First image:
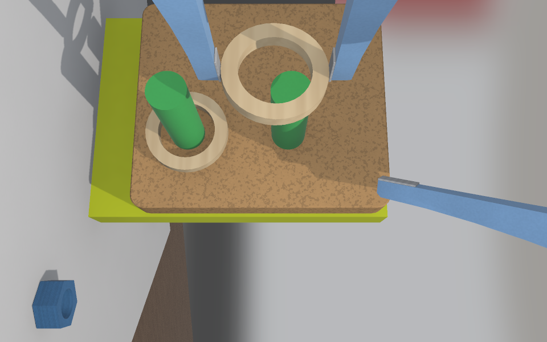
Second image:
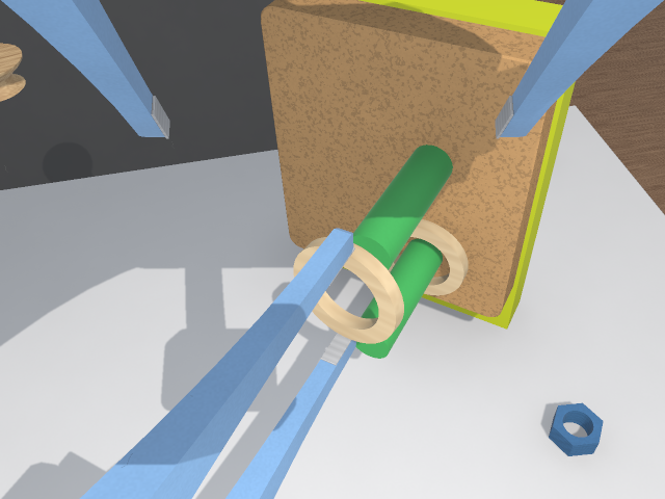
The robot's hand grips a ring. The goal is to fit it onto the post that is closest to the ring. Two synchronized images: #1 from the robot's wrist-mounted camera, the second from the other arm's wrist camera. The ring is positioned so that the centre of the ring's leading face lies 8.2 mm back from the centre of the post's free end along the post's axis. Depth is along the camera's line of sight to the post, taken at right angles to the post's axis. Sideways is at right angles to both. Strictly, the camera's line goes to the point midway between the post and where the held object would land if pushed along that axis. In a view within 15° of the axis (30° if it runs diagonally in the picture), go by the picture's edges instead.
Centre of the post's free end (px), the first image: (291, 90)
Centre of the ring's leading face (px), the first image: (274, 77)
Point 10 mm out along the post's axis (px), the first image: (292, 77)
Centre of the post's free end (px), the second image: (368, 255)
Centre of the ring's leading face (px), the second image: (351, 286)
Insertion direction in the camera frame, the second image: [0.49, -0.64, 0.59]
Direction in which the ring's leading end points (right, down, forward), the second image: [0.56, -0.57, 0.60]
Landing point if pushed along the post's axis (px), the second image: (364, 267)
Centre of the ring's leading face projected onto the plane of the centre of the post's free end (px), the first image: (274, 87)
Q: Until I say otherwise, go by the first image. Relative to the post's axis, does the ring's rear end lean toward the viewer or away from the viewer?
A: Away
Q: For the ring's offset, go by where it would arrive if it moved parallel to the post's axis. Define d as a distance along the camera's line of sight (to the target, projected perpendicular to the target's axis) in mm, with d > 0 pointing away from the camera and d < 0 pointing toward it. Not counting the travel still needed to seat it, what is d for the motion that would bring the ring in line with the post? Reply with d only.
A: -1
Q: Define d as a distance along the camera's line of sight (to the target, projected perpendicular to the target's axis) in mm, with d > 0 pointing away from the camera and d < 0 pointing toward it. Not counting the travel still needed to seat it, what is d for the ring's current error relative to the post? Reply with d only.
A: 1
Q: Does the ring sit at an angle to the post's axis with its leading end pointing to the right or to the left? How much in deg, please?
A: Left, 3.1°
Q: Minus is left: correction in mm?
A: 6 mm
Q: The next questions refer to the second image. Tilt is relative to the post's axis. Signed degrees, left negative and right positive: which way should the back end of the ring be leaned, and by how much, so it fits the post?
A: +5.9°
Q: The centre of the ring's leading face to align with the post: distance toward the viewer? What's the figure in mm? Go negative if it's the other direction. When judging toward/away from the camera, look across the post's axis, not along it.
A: 6
